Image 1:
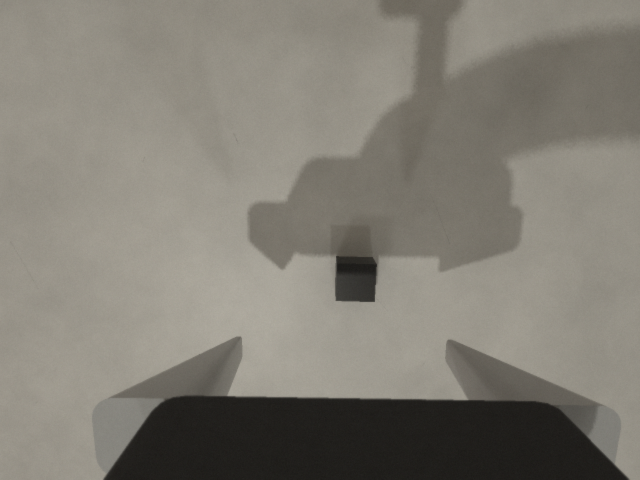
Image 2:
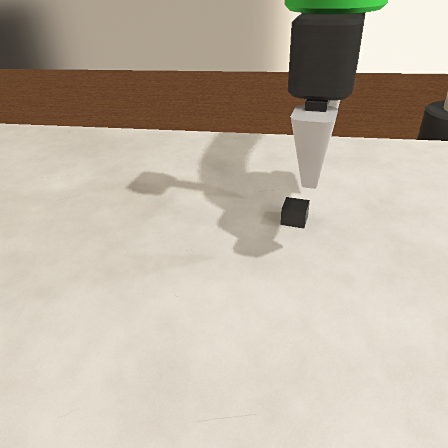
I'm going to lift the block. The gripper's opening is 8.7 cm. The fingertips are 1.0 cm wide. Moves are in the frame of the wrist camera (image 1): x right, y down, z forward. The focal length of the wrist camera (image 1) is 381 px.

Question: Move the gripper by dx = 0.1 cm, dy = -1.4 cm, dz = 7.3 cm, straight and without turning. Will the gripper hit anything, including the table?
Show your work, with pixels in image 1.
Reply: Path of the gripper's tip: (343, 348) to (337, 293)
Height above the table: 6.5 cm to -1.0 cm
After 6.6 cm, a finger hits the table at (414, 292).
Answer: Yes.
